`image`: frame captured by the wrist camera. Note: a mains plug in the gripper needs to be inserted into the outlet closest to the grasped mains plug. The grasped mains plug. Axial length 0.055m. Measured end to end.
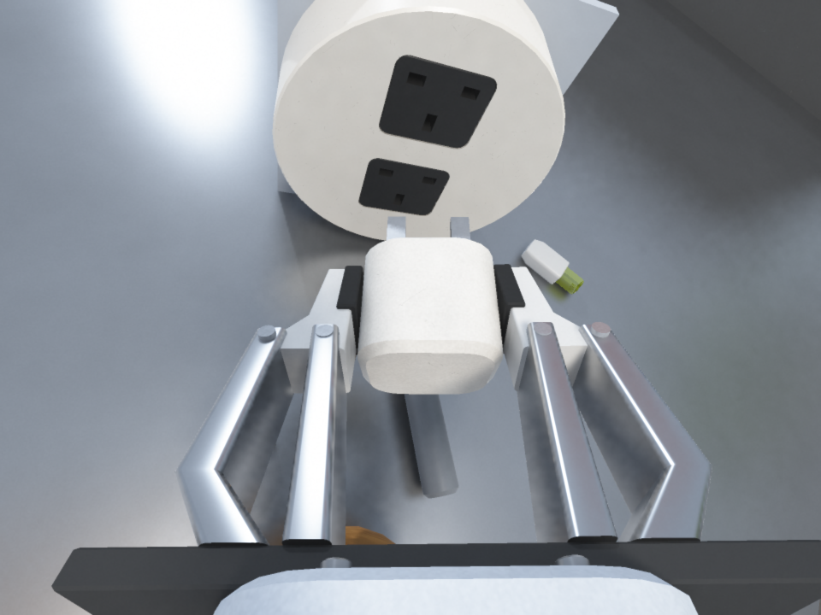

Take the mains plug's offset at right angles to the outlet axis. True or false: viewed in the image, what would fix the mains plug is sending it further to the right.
True
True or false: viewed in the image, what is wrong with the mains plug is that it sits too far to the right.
False
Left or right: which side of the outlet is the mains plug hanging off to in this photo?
left
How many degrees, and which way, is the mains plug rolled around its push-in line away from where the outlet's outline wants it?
17° counterclockwise.
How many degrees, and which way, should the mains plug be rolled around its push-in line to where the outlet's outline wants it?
17° clockwise.
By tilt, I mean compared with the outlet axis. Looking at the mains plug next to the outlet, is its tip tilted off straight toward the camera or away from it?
Its tip is tilted off away from the camera.
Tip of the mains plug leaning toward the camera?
No
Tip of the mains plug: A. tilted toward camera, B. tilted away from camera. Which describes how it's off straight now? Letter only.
B
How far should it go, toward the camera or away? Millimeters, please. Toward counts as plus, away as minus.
+12.7 mm
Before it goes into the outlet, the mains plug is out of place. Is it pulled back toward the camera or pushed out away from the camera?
Pushed out
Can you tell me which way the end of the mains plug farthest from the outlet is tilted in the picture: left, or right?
Left
